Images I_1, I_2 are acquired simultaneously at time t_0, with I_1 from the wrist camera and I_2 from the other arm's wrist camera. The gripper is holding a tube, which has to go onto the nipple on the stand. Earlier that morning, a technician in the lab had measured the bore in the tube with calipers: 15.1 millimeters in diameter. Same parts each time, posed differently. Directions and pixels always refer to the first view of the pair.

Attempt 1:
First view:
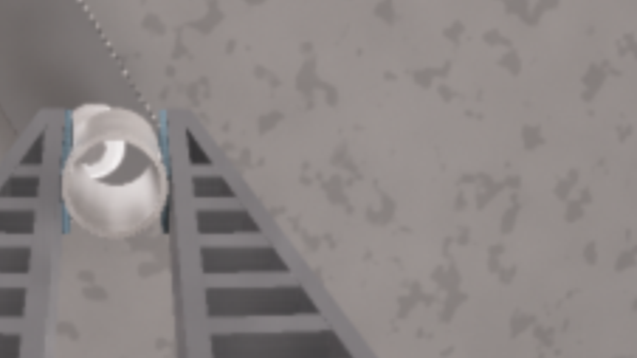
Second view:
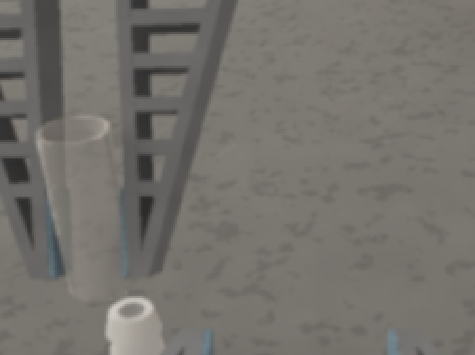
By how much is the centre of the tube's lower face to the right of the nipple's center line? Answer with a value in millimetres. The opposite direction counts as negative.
5.8

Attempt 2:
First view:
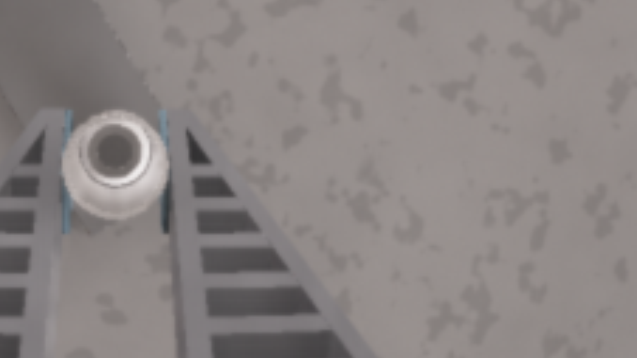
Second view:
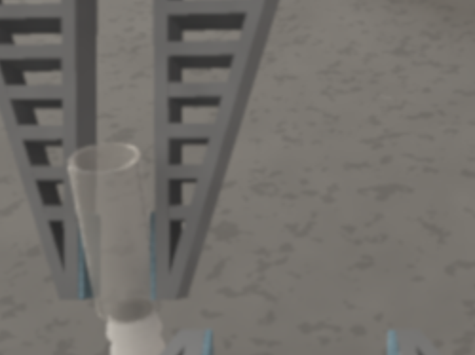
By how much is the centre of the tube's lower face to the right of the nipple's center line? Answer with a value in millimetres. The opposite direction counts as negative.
0.2

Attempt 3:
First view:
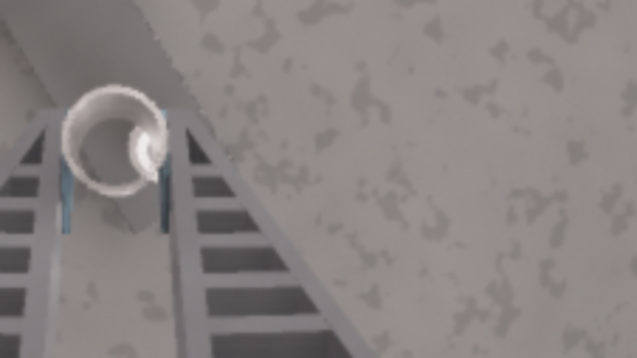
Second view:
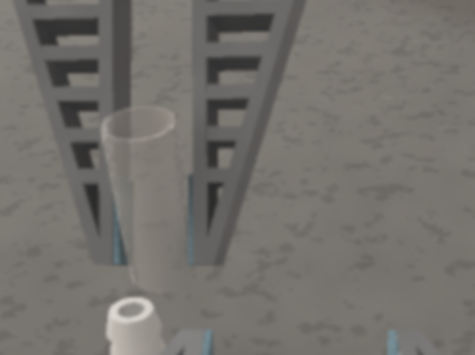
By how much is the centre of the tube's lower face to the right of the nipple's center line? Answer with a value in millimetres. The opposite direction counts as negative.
-10.3

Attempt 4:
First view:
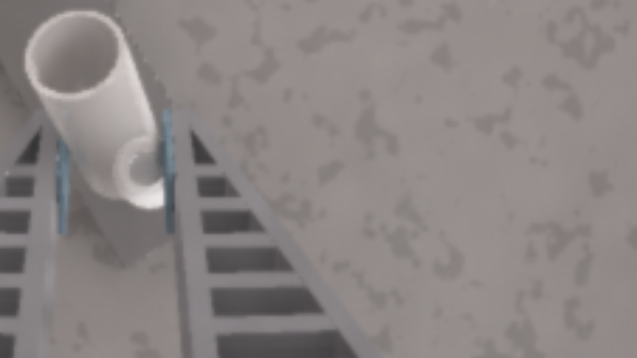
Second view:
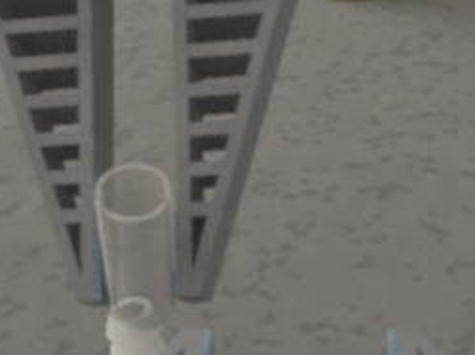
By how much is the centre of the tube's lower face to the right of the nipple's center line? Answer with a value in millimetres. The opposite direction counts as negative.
-4.5

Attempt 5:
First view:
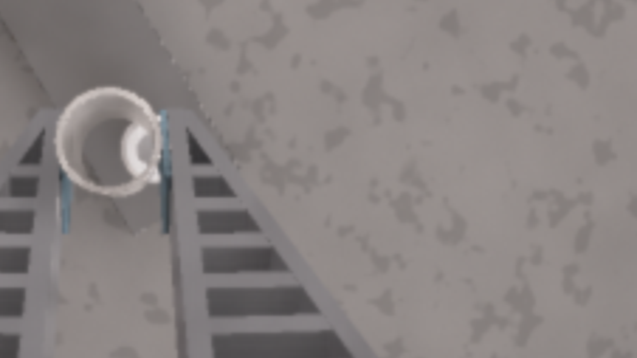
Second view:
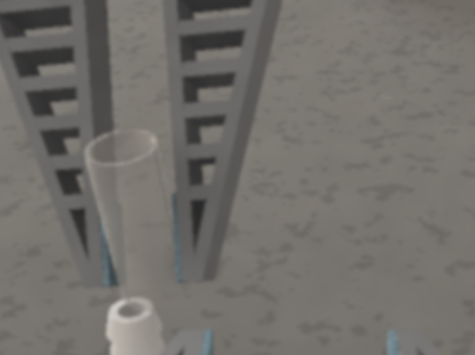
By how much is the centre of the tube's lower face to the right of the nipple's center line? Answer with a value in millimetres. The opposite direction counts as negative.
-7.1

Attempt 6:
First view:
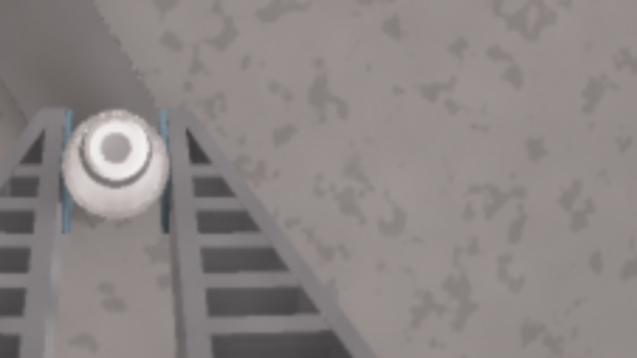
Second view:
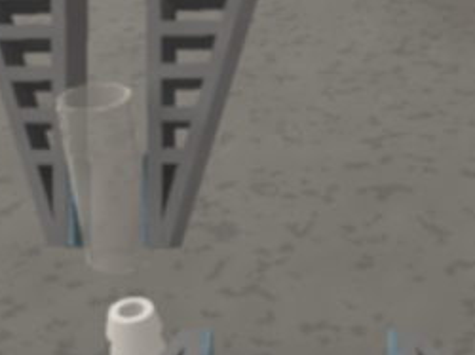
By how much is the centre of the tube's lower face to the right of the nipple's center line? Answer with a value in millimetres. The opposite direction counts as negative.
0.0
